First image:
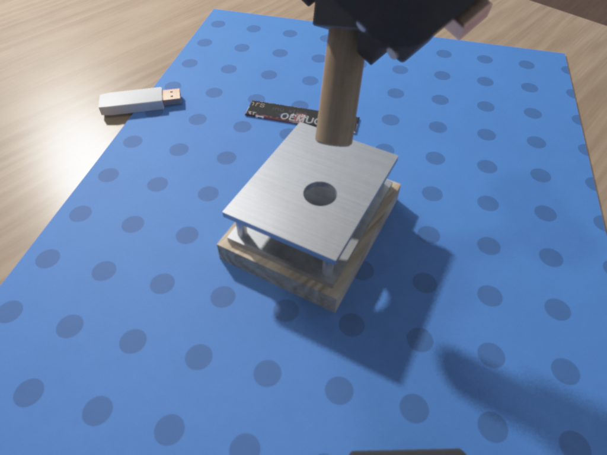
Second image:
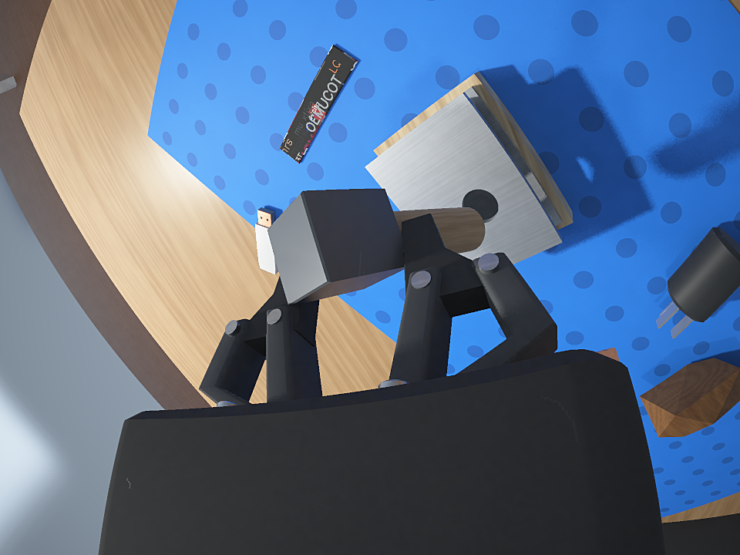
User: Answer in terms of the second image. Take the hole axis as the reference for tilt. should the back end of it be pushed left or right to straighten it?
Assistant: right
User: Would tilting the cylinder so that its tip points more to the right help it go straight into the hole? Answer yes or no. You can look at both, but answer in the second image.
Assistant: no
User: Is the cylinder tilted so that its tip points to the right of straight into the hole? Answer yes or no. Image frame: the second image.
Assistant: yes
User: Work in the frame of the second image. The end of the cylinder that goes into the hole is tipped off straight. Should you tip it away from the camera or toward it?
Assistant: toward
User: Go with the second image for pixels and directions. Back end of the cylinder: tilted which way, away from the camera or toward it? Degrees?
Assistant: Toward the camera, 11°
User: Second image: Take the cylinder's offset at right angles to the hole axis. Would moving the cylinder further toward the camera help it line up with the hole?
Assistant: No
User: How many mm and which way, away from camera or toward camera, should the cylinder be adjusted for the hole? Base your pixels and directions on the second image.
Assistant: 4.7 mm away from the camera.
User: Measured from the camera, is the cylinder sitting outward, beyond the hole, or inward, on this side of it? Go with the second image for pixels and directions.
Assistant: Inward
